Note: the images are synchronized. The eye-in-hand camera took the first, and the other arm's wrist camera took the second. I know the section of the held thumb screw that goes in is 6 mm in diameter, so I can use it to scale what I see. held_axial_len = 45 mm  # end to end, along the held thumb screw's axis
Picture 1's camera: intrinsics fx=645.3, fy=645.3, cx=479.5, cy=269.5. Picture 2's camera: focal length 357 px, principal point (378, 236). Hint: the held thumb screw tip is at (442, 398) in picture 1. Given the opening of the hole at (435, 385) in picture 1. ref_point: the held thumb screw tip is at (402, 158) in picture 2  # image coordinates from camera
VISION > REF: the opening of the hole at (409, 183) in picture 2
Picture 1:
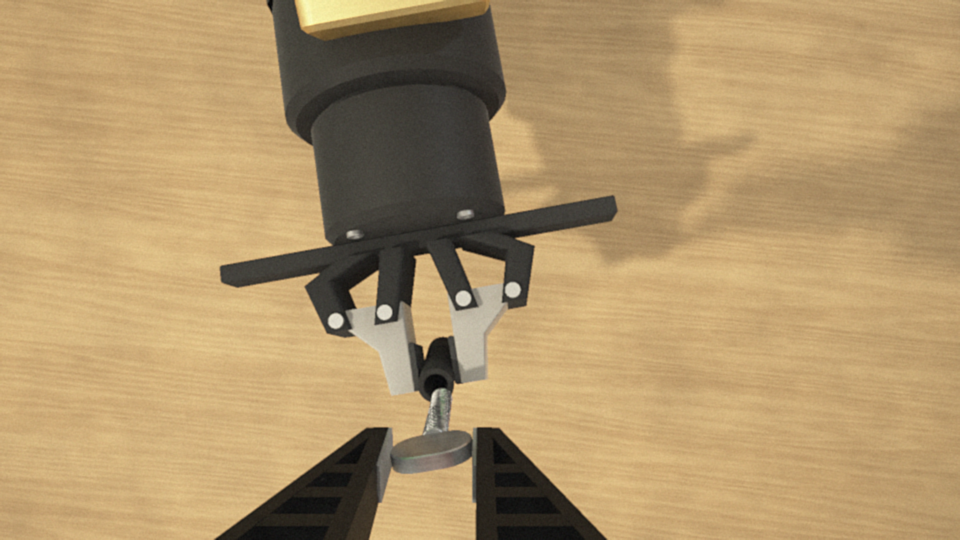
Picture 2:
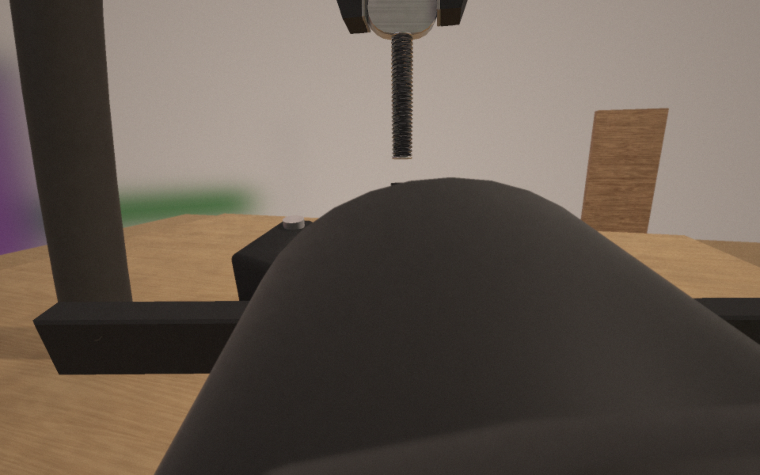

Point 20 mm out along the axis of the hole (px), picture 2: (410, 108)
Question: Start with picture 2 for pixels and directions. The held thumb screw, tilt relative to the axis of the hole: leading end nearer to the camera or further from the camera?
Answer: Further
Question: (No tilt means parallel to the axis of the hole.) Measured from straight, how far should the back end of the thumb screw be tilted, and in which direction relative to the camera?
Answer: 2°, away from the camera
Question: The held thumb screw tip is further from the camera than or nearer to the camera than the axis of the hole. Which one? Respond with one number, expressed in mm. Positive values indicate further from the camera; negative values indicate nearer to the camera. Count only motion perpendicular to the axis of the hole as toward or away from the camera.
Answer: 1.4
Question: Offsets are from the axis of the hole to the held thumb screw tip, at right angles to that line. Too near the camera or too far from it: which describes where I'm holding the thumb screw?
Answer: Too far from it.
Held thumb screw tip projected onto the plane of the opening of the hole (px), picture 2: (402, 183)
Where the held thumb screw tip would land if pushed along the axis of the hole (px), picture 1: (443, 389)
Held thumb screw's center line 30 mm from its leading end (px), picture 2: (402, 43)
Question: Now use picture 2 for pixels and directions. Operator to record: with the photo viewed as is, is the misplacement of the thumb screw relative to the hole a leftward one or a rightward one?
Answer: Leftward
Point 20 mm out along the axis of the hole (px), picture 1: (430, 411)
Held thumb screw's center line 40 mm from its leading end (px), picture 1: (431, 454)
